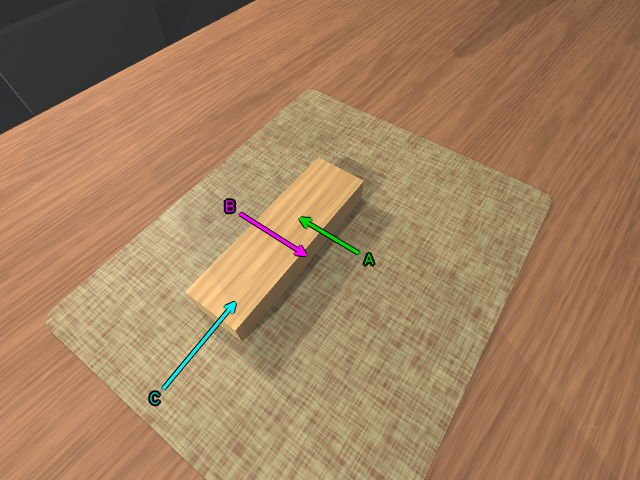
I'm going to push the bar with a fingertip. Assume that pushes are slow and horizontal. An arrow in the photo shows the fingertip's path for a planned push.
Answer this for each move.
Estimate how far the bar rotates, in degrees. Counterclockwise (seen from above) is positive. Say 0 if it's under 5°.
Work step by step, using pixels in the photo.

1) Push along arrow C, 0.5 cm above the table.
Center of mass: (284, 239)
Path: (163, 388) to (234, 303)
Looking along the push, its line passes 0.1 cm left of the center of mass.
That leaves almost no lever to turn it.
Answer: 0
